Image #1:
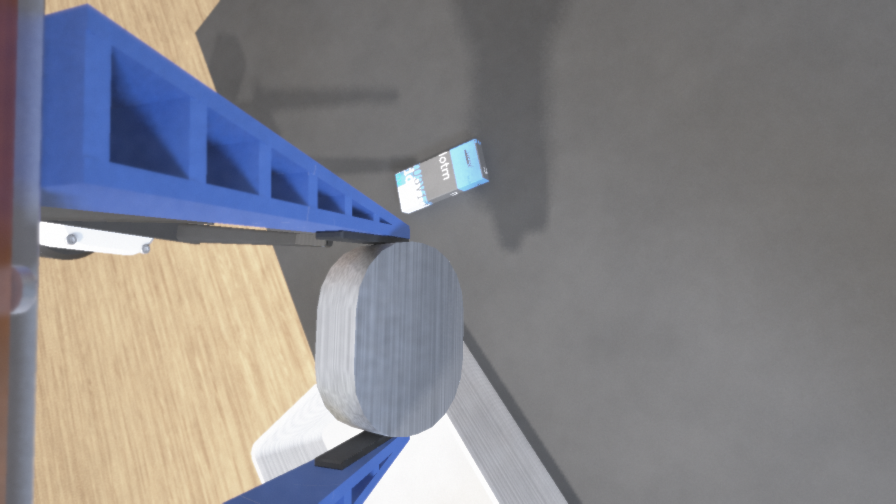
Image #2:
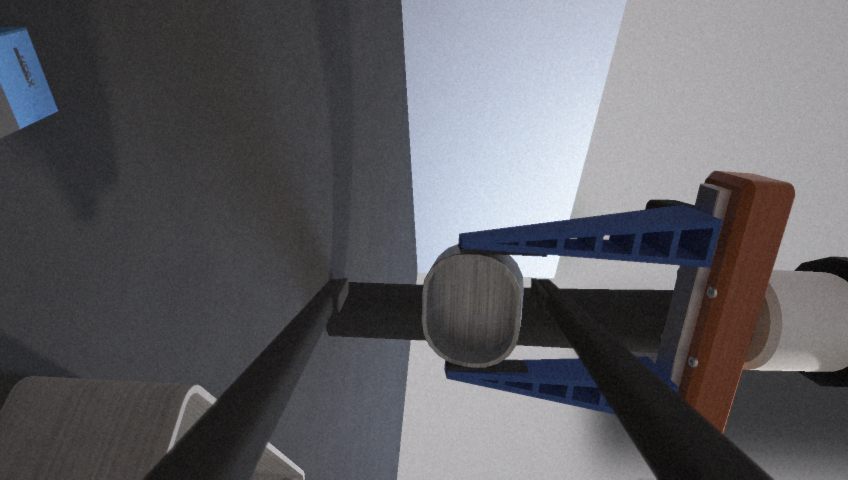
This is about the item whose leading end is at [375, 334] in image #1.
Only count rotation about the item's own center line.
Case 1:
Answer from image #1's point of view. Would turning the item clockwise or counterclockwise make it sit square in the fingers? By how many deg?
Counterclockwise, 4°
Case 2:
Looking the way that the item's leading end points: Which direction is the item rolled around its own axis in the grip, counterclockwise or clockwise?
Clockwise
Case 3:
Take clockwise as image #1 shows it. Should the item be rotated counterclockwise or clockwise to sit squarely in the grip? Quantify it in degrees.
Counterclockwise, 4°
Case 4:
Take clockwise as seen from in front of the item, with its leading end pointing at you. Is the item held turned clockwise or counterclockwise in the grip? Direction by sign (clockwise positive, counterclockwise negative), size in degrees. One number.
-4
